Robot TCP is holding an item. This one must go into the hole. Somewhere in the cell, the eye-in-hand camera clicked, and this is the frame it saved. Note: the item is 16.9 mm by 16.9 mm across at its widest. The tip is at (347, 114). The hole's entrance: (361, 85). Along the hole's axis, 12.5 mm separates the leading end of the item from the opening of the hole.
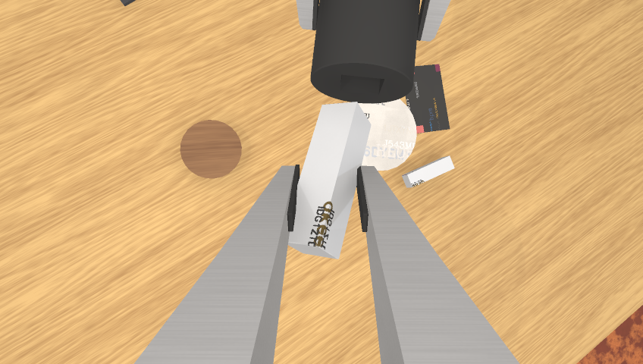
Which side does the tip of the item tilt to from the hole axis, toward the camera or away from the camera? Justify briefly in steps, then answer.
If it were straight, the item would be seen about 72° from end-on
It's seen about 58° from end-on
Its tail end leans 72 - 58 = 14° toward the camera, so its tip points away from the camera
So: away
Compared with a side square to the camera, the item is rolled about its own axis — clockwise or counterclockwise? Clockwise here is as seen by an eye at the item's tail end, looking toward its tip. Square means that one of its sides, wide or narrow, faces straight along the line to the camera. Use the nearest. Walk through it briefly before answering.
Across its tip, its midline runs from (330, 115) to (364, 113)
Square to the camera, that would run from (328, 109) to (365, 119)
So it's rolled about 33° counterclockwise
So: counterclockwise
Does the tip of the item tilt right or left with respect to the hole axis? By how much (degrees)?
right, 8°
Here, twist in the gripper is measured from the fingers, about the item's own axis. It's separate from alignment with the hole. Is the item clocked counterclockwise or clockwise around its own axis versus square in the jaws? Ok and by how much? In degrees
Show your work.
Across its tip, its midline runs from (330, 115) to (364, 113)
Square in the fingers, that would run from (328, 110) to (365, 118)
So it's rolled about 27° counterclockwise
So: counterclockwise, 27°
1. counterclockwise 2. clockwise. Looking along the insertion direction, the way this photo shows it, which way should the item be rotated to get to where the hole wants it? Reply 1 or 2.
2
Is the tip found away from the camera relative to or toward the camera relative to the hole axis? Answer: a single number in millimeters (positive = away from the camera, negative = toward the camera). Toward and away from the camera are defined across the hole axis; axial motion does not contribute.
3.2
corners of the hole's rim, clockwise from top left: (341, 74), (384, 79), (378, 94), (340, 90)
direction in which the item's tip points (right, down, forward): [0.25, -0.90, 0.36]
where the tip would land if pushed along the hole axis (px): (350, 87)
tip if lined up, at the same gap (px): (358, 112)
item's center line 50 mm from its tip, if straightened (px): (335, 227)
